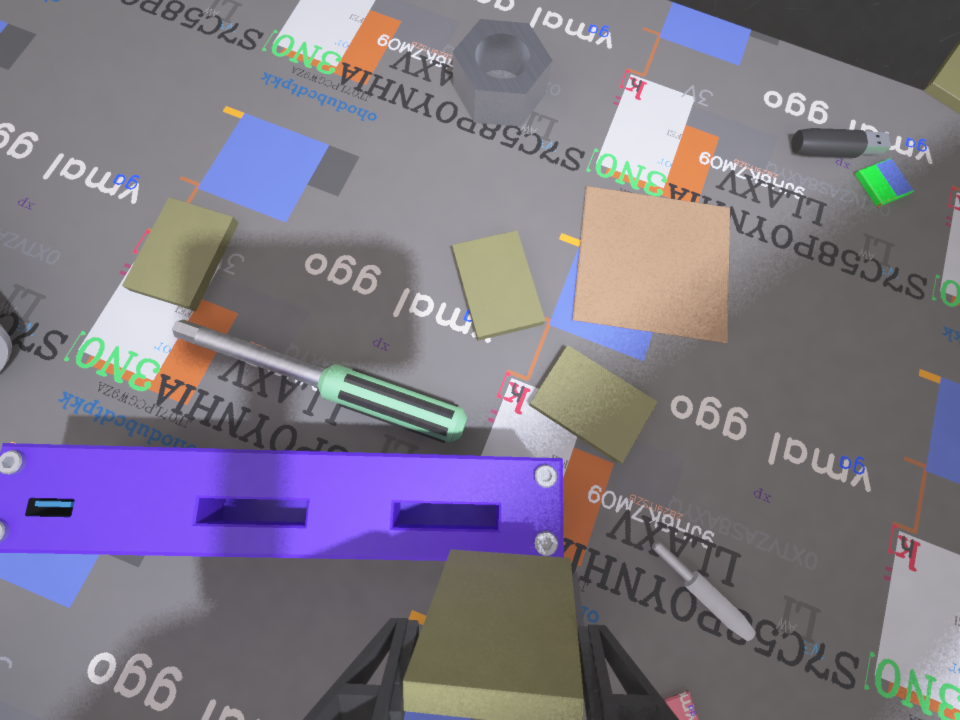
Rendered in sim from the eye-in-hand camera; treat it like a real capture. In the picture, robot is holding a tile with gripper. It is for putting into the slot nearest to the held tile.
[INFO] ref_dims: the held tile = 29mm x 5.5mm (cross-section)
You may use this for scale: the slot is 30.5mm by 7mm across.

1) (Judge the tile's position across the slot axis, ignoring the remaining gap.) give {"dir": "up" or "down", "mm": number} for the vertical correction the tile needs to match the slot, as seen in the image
{"dir": "up", "mm": 10}
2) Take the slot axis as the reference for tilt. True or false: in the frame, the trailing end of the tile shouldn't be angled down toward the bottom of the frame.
True
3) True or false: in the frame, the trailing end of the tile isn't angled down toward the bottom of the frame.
False
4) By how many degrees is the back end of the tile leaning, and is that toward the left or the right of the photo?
9°, toward the left.
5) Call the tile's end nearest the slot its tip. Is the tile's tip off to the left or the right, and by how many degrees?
The right, 9°
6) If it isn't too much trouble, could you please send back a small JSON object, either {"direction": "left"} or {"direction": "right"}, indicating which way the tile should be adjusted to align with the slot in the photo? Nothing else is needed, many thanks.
{"direction": "left"}
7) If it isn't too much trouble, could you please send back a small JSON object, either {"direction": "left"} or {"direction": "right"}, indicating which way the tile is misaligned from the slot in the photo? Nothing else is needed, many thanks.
{"direction": "right"}
